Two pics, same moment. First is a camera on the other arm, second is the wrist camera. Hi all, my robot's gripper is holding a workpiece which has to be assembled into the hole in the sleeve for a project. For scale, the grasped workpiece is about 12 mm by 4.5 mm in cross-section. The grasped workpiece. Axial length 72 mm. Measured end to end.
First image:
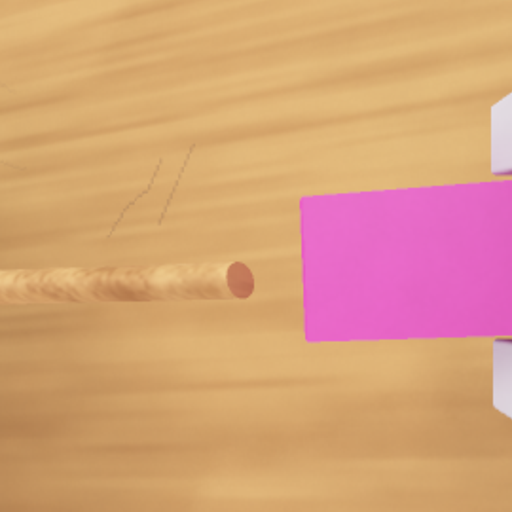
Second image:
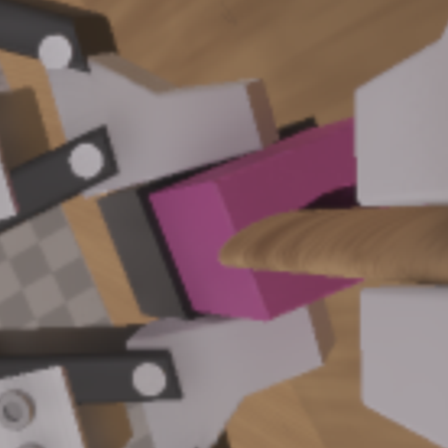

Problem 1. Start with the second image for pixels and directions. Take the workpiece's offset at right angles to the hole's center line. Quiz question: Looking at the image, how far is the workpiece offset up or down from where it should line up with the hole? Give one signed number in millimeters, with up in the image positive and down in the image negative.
-2.5 mm
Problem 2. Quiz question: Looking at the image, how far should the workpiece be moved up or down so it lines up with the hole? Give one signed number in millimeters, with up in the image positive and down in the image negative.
+2.5 mm
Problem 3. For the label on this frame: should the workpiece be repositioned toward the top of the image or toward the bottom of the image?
Top
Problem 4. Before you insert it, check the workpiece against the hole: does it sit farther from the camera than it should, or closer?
Closer
